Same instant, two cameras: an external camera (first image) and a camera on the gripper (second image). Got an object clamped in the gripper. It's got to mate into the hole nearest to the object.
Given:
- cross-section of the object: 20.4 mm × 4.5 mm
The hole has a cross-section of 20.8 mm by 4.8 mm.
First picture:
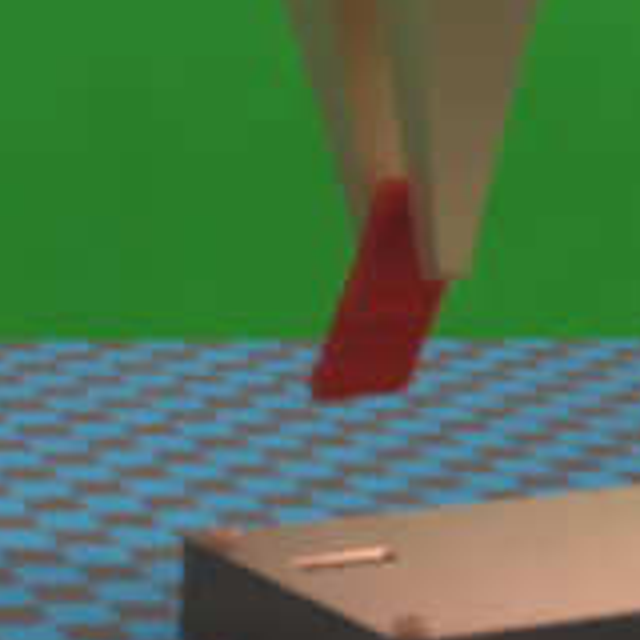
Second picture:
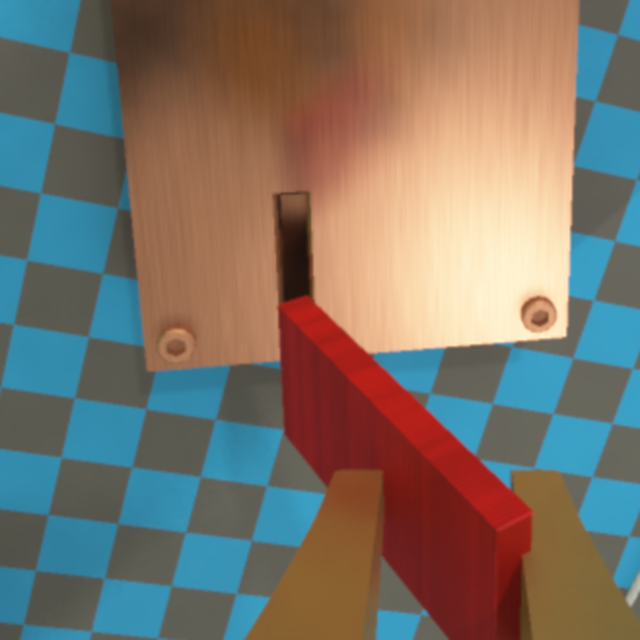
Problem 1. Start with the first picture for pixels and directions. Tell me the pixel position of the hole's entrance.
(345, 560)
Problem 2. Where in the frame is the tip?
(355, 391)
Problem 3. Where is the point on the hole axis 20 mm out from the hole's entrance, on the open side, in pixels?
(352, 459)
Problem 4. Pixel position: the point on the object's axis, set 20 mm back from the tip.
(387, 308)
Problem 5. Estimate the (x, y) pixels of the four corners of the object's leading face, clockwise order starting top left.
(305, 388), (393, 380), (405, 394), (317, 403)
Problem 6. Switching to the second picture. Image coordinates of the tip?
(294, 364)
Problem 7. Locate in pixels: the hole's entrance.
(294, 252)
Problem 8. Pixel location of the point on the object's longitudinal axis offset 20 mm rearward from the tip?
(367, 444)
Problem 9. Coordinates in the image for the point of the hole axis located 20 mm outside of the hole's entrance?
(294, 313)
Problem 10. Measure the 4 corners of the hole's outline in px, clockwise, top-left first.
(276, 196), (306, 195), (310, 305), (282, 307)
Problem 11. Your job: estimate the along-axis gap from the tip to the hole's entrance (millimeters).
33
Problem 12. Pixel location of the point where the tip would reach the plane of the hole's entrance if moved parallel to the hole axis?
(294, 252)
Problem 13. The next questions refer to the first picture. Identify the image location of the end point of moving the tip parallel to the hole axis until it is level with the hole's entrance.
(345, 560)
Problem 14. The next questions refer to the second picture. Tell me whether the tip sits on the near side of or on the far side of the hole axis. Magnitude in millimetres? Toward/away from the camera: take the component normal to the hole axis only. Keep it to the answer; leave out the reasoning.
0 mm
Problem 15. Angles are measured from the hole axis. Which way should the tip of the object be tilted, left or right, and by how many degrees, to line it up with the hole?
Right, 25.7 degrees
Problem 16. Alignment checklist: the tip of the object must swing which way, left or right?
right
